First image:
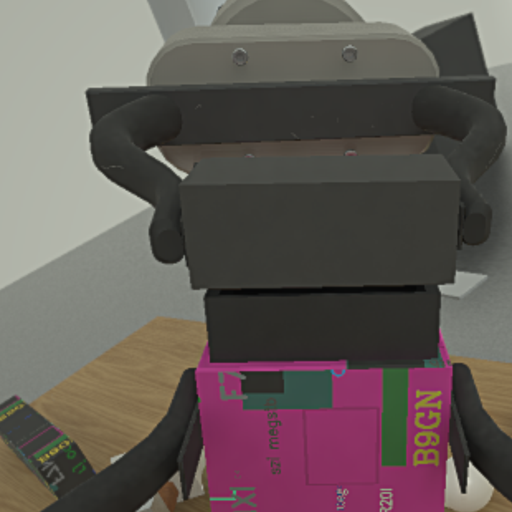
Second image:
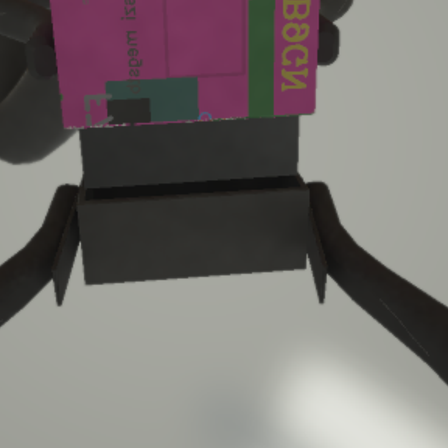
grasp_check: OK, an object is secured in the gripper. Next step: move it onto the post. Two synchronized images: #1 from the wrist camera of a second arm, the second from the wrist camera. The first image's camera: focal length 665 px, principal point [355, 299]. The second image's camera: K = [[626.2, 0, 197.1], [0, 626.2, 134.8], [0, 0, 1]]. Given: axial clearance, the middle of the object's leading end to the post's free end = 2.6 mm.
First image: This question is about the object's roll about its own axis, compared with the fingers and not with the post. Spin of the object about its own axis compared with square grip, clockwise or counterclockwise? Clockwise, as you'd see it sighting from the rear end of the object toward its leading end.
Clockwise

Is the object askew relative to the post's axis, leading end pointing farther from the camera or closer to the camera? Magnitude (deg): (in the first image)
0°

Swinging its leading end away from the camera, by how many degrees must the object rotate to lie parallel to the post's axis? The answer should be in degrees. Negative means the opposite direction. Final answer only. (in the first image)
0

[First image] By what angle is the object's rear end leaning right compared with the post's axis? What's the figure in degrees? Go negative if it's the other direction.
0
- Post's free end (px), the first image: [323, 277]
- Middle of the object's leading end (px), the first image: [324, 265]
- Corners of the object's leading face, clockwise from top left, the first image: [212, 249], [438, 245], [454, 284], [191, 290]
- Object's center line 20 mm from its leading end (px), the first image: [321, 171]
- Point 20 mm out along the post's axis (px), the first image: [321, 184]
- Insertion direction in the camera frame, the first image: [0.01, 0.92, 0.40]
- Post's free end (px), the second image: [189, 164]
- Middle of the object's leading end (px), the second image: [190, 174]
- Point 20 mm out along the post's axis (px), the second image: [191, 239]
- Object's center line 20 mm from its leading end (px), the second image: [192, 248]
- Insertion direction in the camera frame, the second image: [-0.03, -0.94, -0.35]
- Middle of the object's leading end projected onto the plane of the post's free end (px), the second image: [190, 164]
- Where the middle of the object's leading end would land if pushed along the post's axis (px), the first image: [324, 277]

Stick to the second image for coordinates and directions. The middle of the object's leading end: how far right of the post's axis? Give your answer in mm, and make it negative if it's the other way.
0.3
